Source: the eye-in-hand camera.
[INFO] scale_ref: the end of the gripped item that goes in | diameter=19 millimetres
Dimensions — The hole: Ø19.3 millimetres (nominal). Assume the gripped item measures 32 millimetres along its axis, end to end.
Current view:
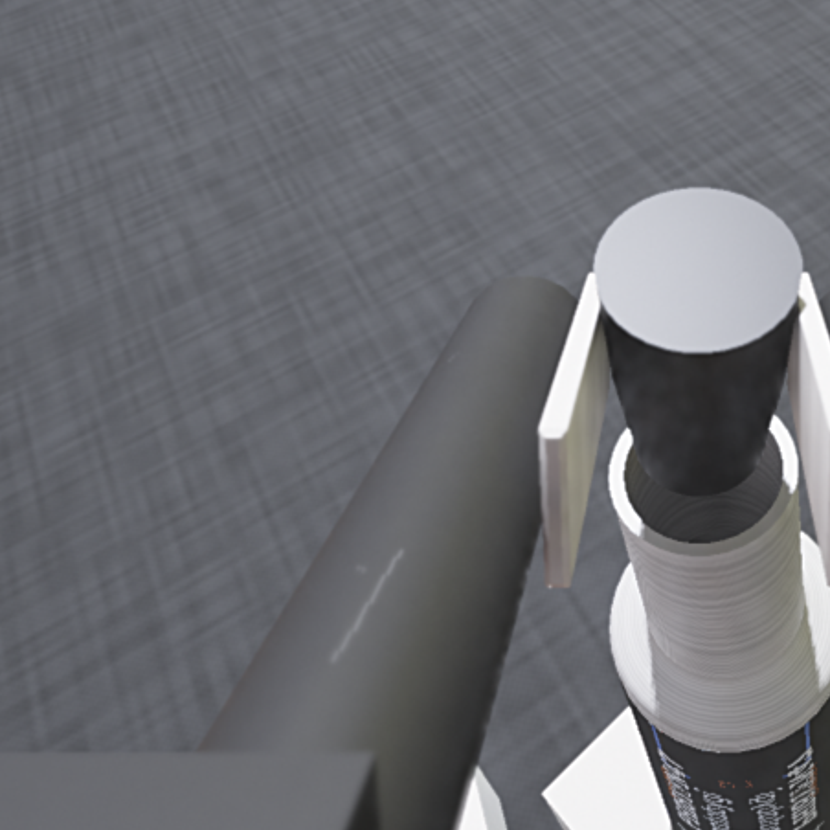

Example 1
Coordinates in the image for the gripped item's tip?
(699, 435)
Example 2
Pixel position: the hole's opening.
(702, 468)
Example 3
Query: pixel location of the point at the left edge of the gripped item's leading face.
(634, 444)
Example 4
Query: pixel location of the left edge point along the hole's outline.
(622, 482)
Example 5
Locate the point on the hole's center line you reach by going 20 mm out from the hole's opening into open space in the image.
(685, 365)
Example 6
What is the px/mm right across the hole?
8.4
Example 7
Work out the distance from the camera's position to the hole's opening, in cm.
13.3 cm
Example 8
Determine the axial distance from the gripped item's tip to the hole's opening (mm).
3.3 mm
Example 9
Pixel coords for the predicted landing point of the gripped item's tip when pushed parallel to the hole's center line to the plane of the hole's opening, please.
(701, 451)
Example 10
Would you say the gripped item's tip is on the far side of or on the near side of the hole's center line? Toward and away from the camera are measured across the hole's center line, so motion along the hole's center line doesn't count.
Far side
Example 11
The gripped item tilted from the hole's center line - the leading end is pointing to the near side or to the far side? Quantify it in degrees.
Far side, 4 degrees
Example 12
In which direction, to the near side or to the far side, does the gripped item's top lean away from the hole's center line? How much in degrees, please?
Near side, 4 degrees
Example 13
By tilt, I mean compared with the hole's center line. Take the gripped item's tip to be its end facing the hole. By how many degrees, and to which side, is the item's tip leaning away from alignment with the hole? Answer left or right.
5 degrees, left
